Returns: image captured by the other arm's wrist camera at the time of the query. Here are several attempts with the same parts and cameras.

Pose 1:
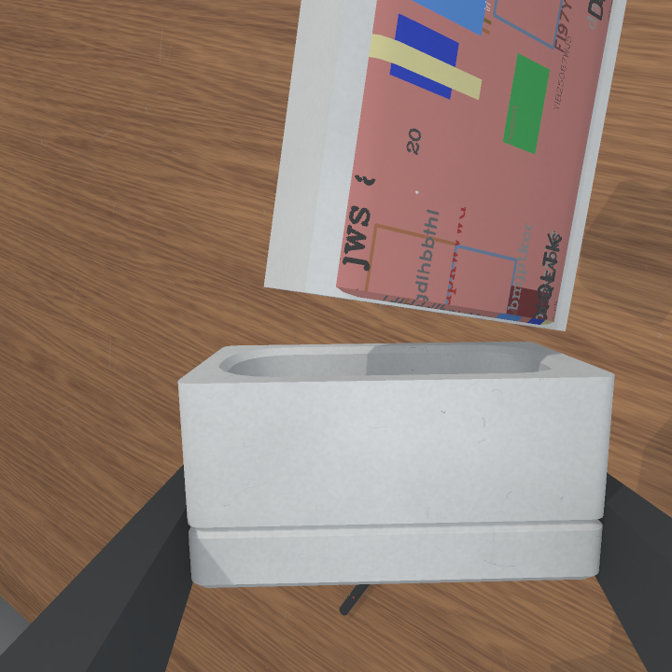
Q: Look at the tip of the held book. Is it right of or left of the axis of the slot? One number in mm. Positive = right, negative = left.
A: 7
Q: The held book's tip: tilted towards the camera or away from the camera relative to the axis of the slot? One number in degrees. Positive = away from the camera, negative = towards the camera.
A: -5.4
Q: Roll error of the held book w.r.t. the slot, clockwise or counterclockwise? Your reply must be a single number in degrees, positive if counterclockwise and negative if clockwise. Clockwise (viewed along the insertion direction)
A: 25.8
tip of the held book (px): [424, 310]
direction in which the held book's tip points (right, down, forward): [-0.14, 0.99, 0.08]

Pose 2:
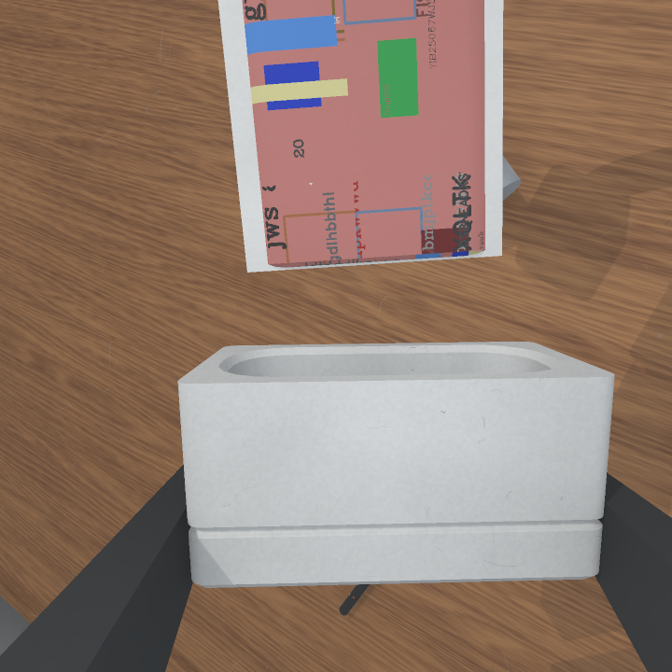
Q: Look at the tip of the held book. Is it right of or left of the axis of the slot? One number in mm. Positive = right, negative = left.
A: -3
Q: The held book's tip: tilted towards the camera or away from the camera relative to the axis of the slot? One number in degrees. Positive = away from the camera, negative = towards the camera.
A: 3.3
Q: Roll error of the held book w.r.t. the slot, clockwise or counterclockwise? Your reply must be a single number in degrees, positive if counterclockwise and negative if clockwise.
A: -2.0
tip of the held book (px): [374, 261]
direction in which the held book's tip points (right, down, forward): [0.07, 0.98, 0.21]

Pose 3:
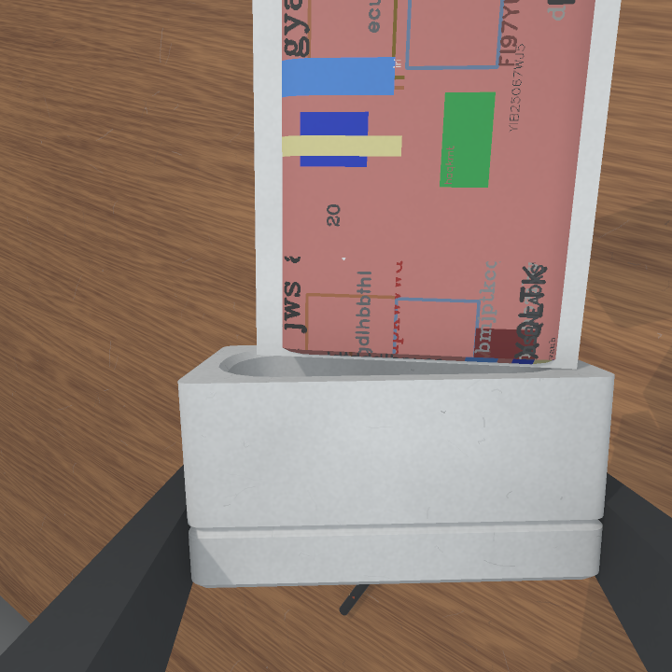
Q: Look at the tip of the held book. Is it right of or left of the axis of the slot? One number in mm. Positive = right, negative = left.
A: 5
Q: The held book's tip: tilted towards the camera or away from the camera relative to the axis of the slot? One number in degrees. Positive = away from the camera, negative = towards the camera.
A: 1.6
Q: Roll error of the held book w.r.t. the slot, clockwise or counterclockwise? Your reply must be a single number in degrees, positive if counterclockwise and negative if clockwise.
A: -6.6
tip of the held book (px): [412, 350]
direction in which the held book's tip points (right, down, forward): [-0.02, 0.98, 0.19]

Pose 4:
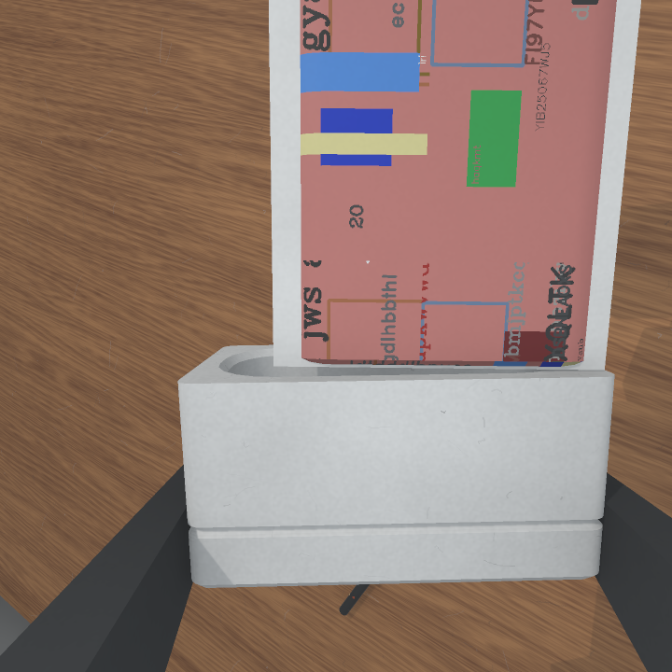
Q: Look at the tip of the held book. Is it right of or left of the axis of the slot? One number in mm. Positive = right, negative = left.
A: 8
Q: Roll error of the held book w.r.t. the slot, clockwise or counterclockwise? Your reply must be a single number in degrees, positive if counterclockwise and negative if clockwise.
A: -1.4
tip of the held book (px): [431, 357]
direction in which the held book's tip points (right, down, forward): [-0.01, 0.99, 0.16]

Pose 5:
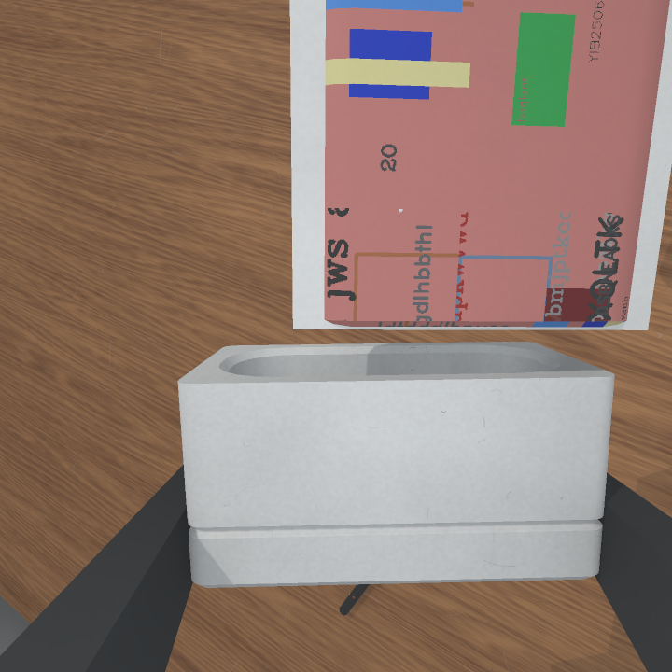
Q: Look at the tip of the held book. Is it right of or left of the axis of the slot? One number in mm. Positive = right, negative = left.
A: 13
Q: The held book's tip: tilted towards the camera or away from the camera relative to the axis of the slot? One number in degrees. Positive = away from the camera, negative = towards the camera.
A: 2.3
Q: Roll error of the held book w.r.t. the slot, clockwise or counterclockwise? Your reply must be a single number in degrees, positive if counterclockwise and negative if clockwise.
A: 2.3
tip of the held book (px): [459, 319]
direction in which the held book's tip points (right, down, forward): [-0.01, 0.98, 0.20]

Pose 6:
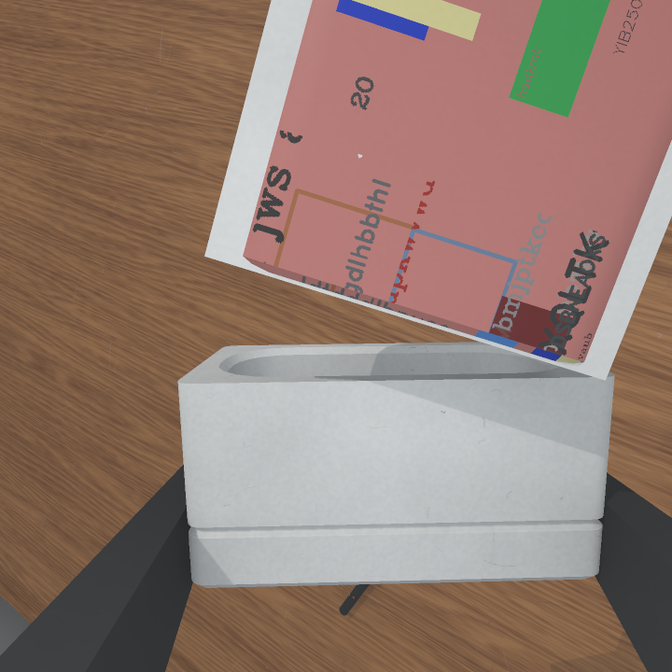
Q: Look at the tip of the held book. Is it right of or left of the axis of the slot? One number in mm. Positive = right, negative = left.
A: 3
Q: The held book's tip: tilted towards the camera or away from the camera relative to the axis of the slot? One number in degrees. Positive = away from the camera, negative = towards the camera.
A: -2.3
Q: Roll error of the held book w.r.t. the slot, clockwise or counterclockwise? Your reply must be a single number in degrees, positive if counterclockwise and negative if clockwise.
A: -1.2
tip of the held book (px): [403, 313]
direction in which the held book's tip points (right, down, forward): [-0.30, 0.94, 0.15]

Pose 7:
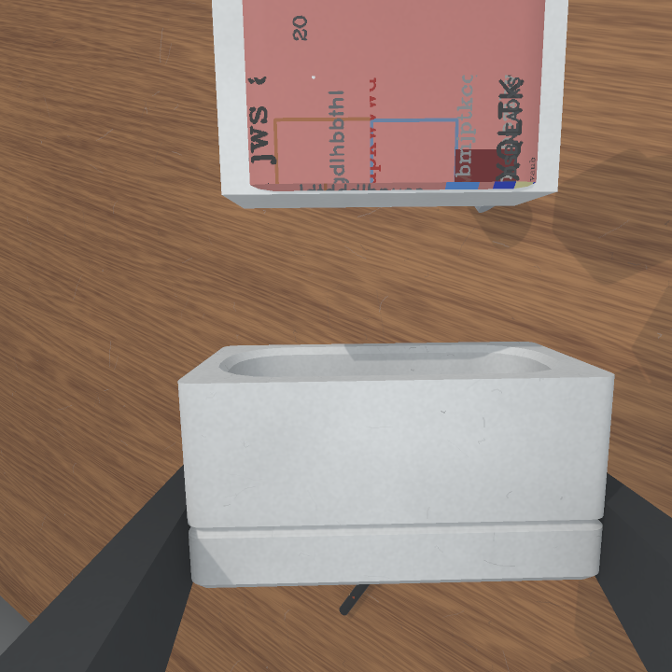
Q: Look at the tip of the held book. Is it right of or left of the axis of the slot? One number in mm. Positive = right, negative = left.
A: 0
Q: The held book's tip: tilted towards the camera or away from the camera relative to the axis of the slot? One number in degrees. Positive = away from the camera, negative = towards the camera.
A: 0.0
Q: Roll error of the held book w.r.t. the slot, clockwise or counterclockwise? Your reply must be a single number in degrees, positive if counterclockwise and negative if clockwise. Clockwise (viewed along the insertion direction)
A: 0.0
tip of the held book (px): [387, 200]
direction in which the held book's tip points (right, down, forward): [0.01, 0.99, 0.16]

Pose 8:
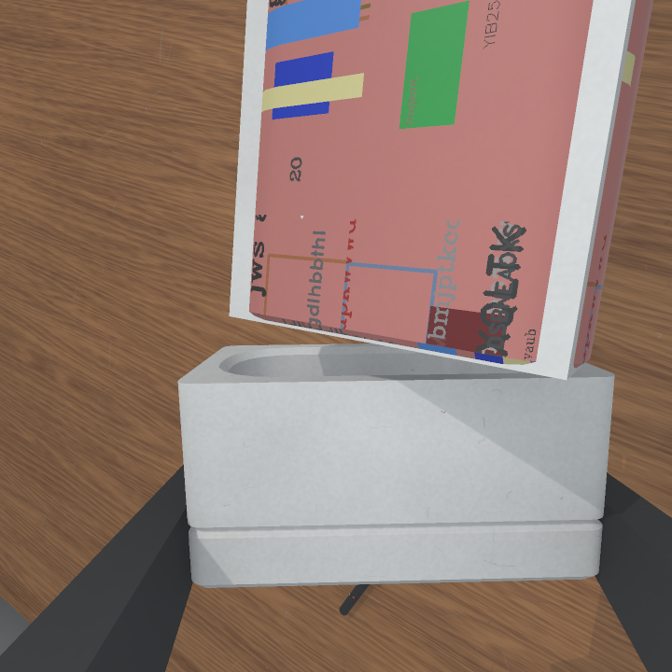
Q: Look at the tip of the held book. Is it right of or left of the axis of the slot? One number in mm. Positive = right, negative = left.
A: 1
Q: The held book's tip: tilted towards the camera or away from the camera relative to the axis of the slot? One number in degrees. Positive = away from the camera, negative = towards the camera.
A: -0.9
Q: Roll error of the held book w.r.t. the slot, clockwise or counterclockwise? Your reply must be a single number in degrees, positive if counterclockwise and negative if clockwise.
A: -34.2
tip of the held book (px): [395, 337]
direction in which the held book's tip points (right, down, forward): [-0.09, 0.98, 0.15]
